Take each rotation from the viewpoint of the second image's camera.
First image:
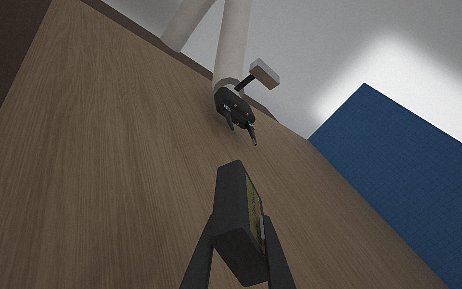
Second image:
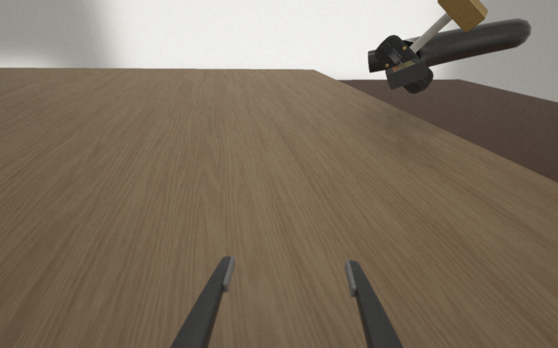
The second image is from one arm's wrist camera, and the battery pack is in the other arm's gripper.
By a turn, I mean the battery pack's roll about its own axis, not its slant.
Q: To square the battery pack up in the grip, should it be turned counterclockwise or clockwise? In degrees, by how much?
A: counterclockwise, 25°
